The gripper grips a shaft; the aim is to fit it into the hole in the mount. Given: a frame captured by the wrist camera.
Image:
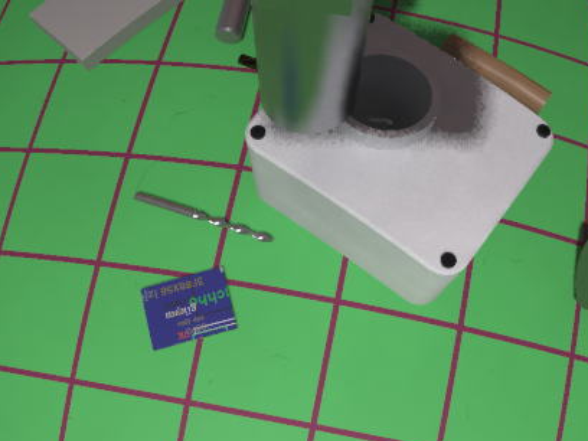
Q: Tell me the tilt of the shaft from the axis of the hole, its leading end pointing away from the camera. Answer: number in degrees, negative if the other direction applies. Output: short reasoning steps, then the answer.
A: If it were straight, the shaft would be seen about 33° from end-on
It's seen about 34° from end-on
Its back end leans 34 - 33 = 1° farther from the camera, so its leading end points closer to the camera
Final answer: -1
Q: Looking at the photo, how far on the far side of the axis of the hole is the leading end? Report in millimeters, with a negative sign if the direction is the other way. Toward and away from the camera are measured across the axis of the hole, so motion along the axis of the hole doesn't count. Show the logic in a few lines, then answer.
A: Leading end at (308, 94), hole at (385, 90)
Gap along the axis ≈ 1.9 mm
Pushed straight in, it lands at (308, 98)
Its miss has a component of 15.9 px closer to the camera
Scale that way ≈ 2.59 px/mm
Offset = 15.9 / 2.59 = 6.1 mm
Final answer: -6.1
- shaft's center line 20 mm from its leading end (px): (309, 56)
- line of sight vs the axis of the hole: 34°
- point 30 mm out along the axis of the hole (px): (398, 34)
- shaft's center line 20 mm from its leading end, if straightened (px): (308, 57)
